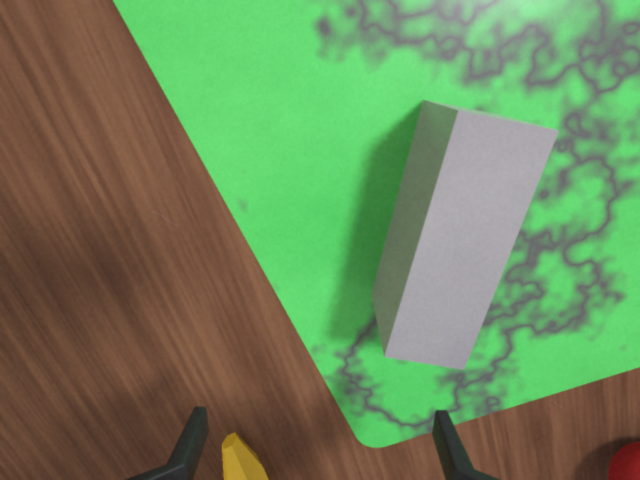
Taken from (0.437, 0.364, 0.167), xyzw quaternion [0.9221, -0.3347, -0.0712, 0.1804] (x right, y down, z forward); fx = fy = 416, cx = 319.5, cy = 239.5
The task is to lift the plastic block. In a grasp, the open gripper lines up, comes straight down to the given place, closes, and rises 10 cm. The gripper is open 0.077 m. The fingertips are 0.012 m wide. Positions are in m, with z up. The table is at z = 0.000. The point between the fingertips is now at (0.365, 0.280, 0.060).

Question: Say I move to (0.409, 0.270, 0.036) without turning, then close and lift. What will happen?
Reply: It's held firmly, and lifts cleanly.

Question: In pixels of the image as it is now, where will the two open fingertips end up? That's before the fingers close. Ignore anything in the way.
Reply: (325, 327) and (532, 330)

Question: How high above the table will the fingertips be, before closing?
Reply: 0.036 m
